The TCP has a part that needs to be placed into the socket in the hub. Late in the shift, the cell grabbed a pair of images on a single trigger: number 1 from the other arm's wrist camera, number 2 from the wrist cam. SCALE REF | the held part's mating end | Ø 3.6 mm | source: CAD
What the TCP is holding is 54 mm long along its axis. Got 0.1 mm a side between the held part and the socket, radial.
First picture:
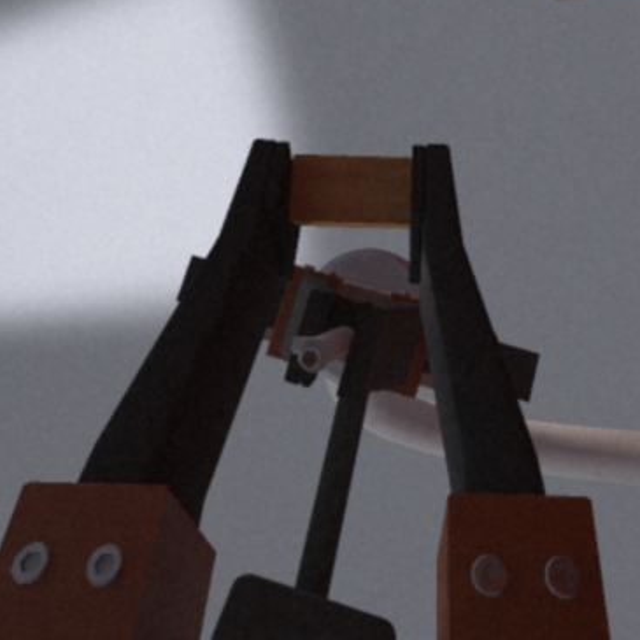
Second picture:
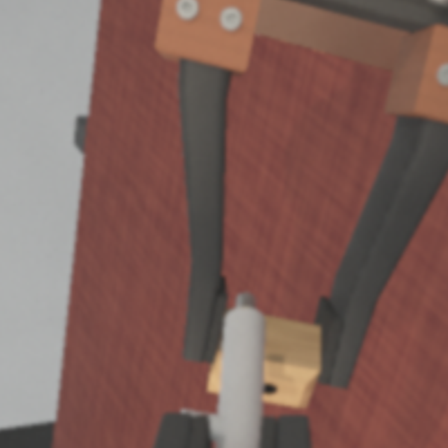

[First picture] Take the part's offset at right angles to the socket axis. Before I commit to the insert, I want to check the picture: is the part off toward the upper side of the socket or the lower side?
It's off toward the lower side in the picture.

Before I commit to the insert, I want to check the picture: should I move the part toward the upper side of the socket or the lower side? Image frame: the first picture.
Move it toward the upper side in the picture.

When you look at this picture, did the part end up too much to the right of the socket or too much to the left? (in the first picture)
left

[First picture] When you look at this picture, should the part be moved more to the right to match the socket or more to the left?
right

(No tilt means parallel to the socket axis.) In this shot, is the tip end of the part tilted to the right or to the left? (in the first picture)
It's tilted to the left.

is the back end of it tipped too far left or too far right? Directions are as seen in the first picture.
right

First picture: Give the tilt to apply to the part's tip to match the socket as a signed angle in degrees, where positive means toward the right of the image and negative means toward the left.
+2°
